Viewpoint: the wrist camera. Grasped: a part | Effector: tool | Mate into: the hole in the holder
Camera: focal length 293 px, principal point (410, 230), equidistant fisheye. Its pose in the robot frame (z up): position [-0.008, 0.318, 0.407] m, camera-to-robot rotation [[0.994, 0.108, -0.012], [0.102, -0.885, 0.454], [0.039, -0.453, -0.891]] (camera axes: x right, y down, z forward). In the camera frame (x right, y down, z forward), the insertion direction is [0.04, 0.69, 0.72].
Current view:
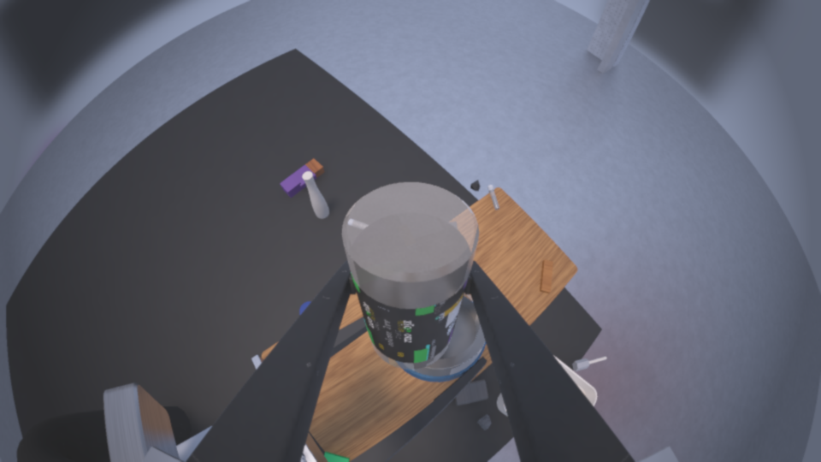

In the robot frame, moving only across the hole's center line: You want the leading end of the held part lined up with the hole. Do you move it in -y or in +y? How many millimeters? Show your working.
Move right ≈ 16.7 mm, along [0.99, 0.09, 0.08]
Move away from the camera ≈ 8.8 mm, along [-0.06, 0.95, -0.29]
y: 16.7 × 0.09 + 8.8 × 0.95 = 9.9 mm
Final answer: +y, 9.9 mm

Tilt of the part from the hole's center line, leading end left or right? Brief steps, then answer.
Leading end at (410, 332)
50 mm back along its center line: (410, 287)
If it were straight, that would be at (406, 286)
The difference has a component of 4.5 px right
At about 2.22 px/mm, that's 4.5 / 2.22 = 2.0 mm
Its rear end leans asin(2.0 / 50) = 2° that way, so its leading end points left
Final answer: Left

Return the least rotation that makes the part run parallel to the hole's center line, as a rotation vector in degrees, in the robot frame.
[0, -2, 1]

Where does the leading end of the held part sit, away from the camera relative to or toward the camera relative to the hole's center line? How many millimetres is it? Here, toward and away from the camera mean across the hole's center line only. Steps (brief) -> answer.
Leading end at (410, 332), hole at (438, 319)
Gap along the axis ≈ 1.0 mm
Pushed straight in, it lands at (410, 333)
Its miss has a component of 13.0 px toward the camera
Scale that way ≈ 1.48 px/mm
Offset = 13.0 / 1.48 = 8.8 mm
Final answer: Toward, 8.8 mm

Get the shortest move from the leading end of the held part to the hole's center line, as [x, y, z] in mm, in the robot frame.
[16.1, 9.9, -1.2]

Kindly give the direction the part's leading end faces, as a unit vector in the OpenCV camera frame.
[0.00, 0.69, 0.72]

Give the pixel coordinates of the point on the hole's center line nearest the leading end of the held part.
(438, 319)
